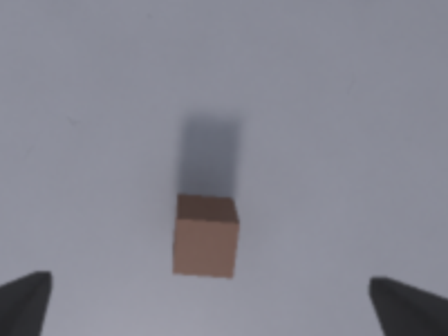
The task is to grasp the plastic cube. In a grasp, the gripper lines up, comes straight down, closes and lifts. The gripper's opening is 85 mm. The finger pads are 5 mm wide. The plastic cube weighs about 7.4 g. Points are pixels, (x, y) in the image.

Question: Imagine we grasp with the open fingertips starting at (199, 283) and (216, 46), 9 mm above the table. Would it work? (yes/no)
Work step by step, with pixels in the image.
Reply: Way in: clear.
The fingers overlap it by 12 mm from their tips.
Width at the pads: 20 mm
Once gripped, the pads press on it head-on.
Weight: about 7.4 g
Center of mass: (204, 234), 0 mm horizontally from the middle of where it's gripped
The pads can hold that.
Answer: yes
